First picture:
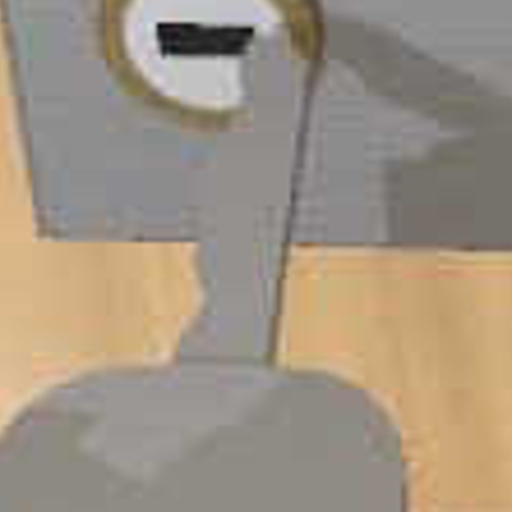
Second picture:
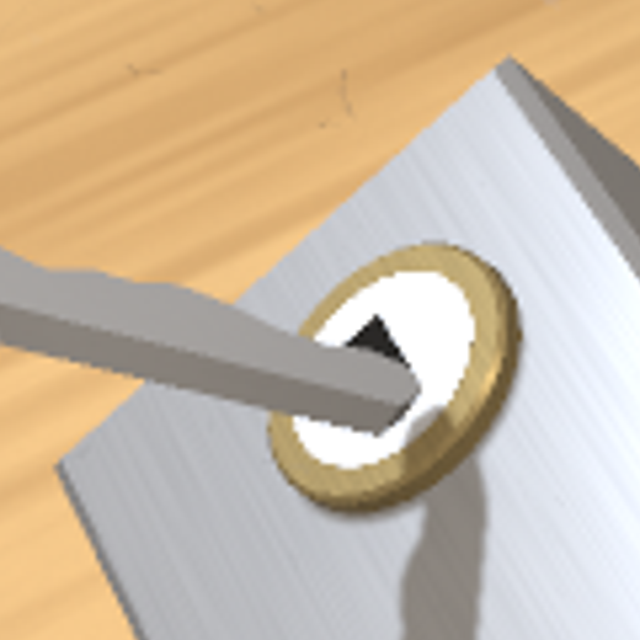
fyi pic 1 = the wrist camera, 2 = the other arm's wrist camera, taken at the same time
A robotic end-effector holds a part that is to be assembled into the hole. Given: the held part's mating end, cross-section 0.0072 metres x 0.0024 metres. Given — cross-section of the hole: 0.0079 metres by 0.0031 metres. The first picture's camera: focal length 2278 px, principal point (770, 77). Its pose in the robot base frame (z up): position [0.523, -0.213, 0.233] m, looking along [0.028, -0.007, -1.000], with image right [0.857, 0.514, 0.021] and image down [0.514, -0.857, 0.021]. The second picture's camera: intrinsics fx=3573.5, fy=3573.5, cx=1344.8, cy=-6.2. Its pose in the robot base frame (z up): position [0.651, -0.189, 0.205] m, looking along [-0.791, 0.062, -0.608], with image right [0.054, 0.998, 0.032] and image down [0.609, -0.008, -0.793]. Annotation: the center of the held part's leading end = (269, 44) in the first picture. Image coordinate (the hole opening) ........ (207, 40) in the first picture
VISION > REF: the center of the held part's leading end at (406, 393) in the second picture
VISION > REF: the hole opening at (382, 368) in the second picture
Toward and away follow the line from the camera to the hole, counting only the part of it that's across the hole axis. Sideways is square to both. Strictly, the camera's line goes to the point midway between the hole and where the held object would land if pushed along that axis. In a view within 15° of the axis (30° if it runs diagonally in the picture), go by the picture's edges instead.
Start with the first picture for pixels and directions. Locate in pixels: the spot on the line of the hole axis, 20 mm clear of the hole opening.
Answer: (150, 185)
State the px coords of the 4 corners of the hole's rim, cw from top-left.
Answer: (155, 22), (256, 25), (259, 58), (160, 55)
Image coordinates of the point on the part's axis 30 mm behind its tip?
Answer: (218, 362)
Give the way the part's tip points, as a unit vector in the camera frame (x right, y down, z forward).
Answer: [-0.02, -0.76, 0.65]
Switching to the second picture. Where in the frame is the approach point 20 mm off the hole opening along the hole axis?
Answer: (166, 215)
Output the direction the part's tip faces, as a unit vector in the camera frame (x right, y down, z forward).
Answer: [0.59, 0.29, 0.76]
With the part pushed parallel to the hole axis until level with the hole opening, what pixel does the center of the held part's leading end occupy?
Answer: (426, 408)
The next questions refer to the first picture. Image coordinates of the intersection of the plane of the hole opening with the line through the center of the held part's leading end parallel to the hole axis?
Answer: (273, 31)
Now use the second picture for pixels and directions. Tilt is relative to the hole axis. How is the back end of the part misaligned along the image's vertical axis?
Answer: Tilted down
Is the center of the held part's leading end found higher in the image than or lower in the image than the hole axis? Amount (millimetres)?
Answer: Lower, 0.4 mm
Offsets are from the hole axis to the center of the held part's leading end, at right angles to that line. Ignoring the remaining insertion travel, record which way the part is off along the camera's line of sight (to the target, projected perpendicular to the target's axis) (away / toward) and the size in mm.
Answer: Toward, 5.4 mm
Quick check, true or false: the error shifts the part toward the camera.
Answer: True
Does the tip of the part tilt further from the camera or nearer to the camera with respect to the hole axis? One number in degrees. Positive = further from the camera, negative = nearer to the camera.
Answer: -2.7
